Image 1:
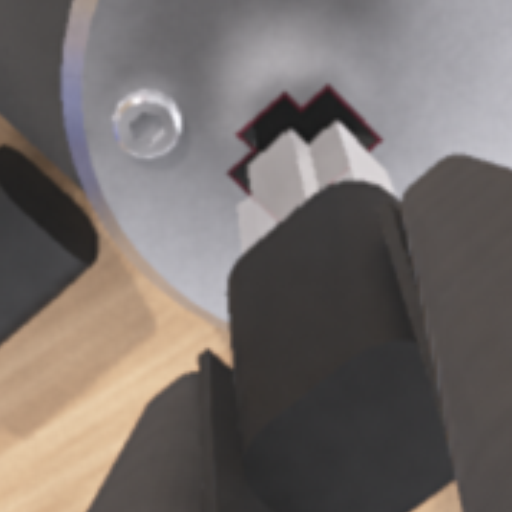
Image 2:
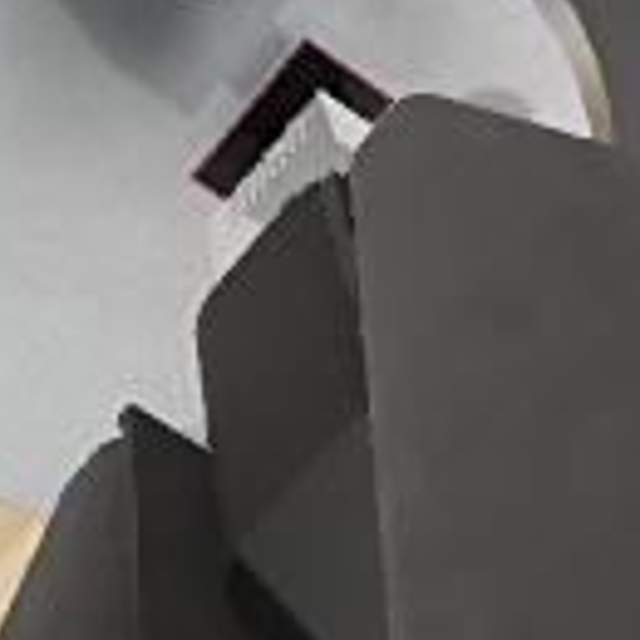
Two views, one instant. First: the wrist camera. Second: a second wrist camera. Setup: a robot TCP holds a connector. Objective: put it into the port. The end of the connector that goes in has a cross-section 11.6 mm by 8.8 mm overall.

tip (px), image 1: (311, 187)
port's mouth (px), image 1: (304, 156)
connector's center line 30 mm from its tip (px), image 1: (354, 377)
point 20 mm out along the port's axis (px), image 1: (327, 259)
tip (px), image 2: (303, 182)
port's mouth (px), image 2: (291, 139)
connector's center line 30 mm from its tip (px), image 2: (370, 447)
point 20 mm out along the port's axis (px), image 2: (329, 283)
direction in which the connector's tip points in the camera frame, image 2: [-0.01, -0.39, 0.92]
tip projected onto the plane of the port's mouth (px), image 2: (291, 139)
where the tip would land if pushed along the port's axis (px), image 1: (304, 156)
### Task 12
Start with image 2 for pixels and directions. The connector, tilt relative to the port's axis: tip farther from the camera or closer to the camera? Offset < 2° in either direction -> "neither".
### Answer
neither
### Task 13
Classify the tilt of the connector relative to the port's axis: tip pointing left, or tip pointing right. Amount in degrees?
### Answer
0°
